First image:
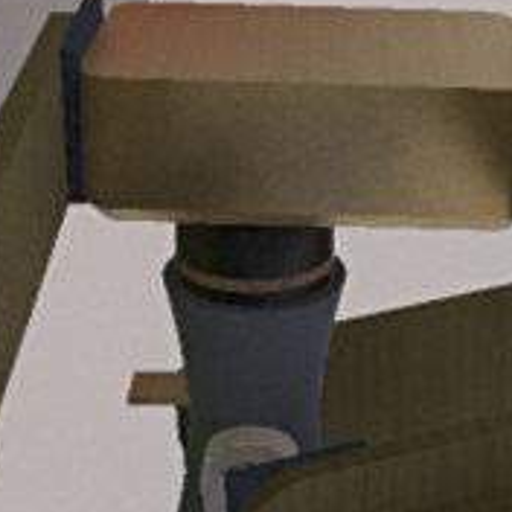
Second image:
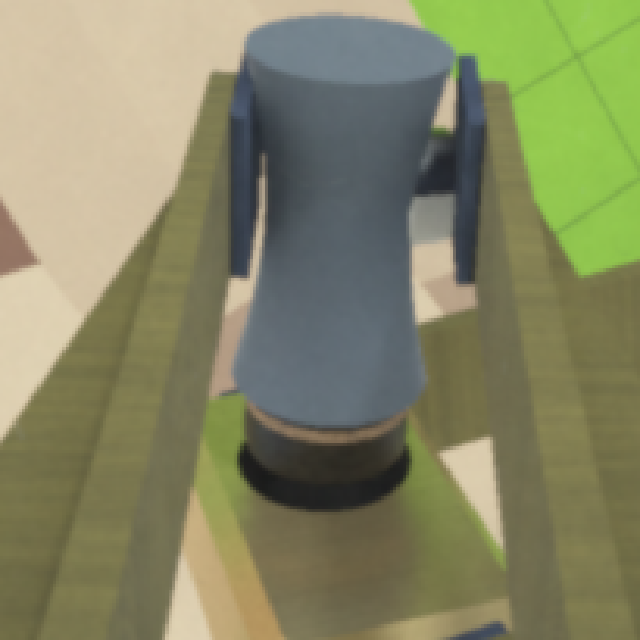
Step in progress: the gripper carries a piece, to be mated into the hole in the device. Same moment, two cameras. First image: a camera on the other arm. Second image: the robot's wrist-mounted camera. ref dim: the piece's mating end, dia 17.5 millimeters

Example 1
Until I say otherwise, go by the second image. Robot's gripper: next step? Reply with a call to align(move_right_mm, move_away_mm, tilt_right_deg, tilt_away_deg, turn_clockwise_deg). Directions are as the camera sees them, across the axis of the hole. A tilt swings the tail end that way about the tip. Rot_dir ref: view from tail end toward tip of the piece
align(0.0, -0.1, -3, 0, 0)
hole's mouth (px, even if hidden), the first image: [256, 180]
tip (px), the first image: [255, 200]
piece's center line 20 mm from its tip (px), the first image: [254, 366]
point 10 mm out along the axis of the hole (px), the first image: [254, 263]
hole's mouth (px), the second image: [324, 457]
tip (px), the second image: [324, 438]
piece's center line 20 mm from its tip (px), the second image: [335, 272]
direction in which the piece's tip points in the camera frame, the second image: [-0.07, 0.94, 0.35]
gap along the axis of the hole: 2.4 mm
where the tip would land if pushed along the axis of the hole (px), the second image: [324, 456]
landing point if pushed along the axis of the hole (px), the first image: [255, 180]
